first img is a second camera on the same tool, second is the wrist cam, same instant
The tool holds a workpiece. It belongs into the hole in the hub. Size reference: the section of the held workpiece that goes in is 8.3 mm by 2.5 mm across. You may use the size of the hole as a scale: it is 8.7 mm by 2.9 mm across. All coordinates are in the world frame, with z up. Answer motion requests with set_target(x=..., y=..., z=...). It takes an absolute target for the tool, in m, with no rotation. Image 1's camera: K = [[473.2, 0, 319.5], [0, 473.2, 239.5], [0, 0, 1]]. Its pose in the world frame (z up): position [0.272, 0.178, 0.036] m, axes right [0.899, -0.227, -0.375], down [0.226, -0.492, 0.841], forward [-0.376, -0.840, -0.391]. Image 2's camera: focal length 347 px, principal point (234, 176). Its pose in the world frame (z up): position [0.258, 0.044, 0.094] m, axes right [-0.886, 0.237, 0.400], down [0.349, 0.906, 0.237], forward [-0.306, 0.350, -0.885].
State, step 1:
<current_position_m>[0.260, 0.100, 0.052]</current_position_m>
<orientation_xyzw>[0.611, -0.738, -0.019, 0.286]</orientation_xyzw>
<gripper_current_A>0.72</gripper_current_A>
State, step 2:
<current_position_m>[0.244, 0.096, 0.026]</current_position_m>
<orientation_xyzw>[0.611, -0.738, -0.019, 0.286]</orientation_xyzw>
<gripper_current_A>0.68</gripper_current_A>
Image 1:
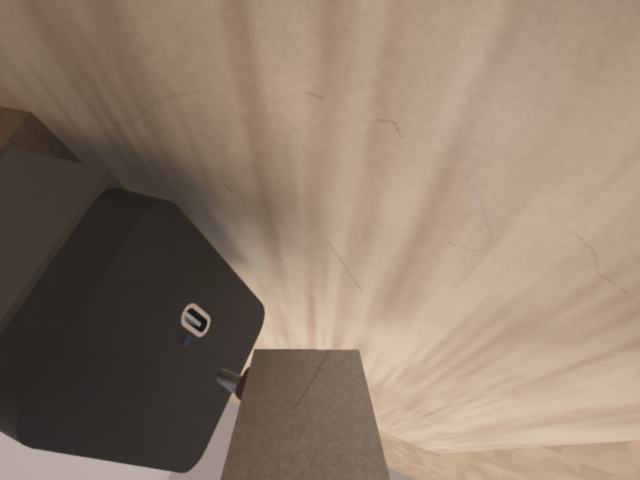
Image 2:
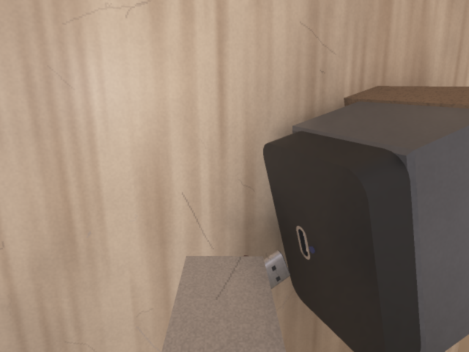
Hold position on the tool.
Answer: set_target(x=0.244, y=0.096, z=0.026)
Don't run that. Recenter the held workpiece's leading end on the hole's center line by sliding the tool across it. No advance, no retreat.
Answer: set_target(x=0.244, y=0.099, z=0.018)
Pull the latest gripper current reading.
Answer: 0.68 A
